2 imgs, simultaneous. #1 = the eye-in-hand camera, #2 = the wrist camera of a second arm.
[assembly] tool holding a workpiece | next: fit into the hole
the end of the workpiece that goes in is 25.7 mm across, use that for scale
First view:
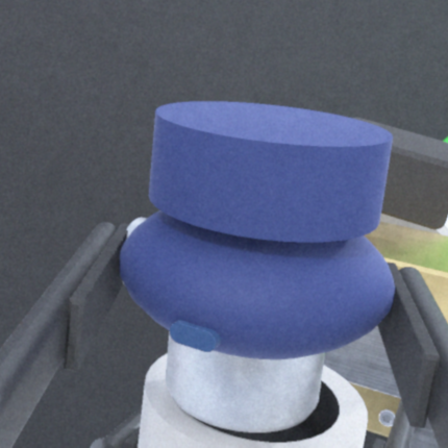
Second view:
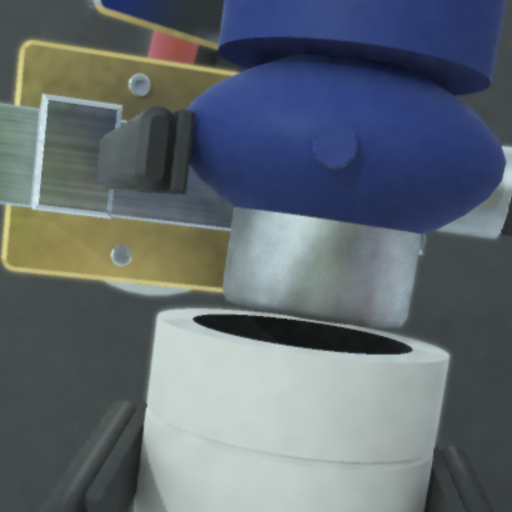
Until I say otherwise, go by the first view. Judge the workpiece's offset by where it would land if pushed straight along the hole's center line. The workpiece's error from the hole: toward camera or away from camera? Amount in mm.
Toward camera, 4.7 mm.
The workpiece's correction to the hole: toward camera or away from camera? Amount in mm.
Away from camera, 4.7 mm.
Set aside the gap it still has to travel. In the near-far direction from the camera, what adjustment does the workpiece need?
Move it farther from the camera.
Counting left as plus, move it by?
-2.5 mm
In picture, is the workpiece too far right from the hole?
No
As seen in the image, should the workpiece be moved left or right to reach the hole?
Right
